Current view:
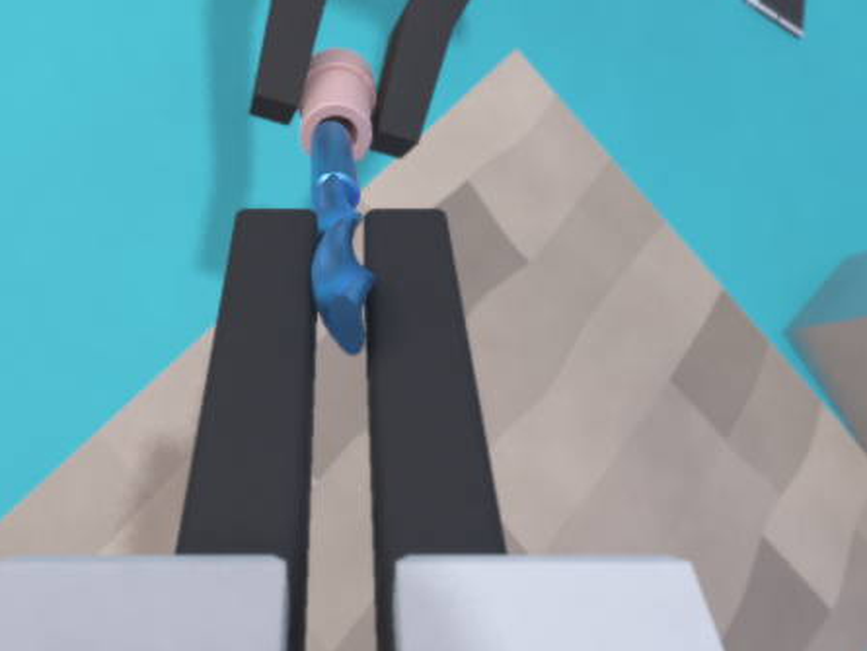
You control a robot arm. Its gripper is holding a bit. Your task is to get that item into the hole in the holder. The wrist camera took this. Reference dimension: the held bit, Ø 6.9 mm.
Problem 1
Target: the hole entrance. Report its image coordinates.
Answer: [335, 136]
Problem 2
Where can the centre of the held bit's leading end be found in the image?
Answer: [330, 139]
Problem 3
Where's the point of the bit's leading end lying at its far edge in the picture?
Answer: [330, 154]
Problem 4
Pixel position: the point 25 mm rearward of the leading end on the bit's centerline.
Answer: [334, 188]
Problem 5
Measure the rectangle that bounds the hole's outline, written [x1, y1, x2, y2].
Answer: [314, 116, 357, 156]
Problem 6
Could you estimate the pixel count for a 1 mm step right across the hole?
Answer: 5.6
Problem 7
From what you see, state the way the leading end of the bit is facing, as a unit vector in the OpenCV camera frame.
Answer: [-0.04, -0.34, 0.94]
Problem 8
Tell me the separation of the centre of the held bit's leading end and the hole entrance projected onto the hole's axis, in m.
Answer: 0.0039
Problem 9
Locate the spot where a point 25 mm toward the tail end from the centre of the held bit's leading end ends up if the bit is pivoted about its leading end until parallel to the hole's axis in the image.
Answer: [328, 211]
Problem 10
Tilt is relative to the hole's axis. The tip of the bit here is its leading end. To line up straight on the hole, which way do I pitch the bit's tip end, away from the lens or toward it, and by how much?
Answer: Toward the lens, 8°
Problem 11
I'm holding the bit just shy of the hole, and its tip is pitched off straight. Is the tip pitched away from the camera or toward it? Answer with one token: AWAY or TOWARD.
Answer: AWAY
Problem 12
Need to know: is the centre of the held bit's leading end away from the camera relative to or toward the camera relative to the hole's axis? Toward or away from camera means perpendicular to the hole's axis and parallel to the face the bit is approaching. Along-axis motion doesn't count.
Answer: Toward
